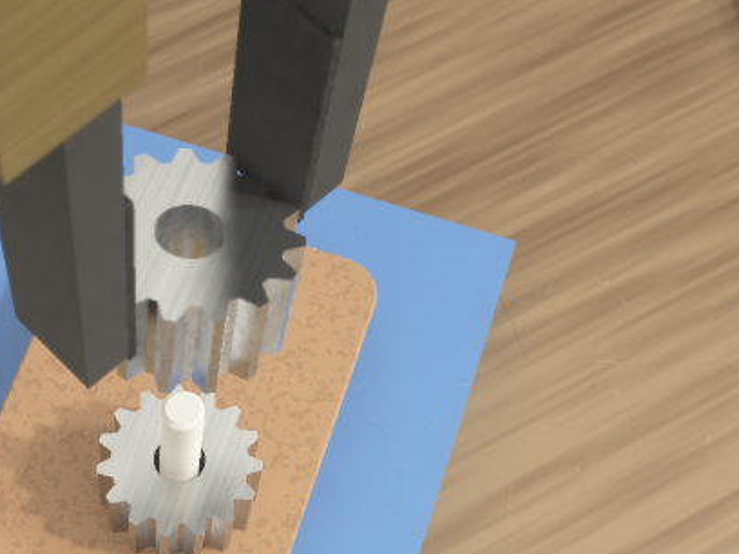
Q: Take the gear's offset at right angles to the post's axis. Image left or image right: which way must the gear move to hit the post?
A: Image right
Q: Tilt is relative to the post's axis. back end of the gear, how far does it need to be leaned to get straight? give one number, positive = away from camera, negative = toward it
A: -9°
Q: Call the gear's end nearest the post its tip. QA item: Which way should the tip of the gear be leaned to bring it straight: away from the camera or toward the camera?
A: The tip should be leaned 9° away from the camera.
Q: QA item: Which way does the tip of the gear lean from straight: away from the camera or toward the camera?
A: The tip leans 9° toward the camera.
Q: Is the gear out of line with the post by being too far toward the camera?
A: No
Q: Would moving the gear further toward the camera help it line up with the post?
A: Yes
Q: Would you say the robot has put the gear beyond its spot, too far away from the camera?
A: Yes
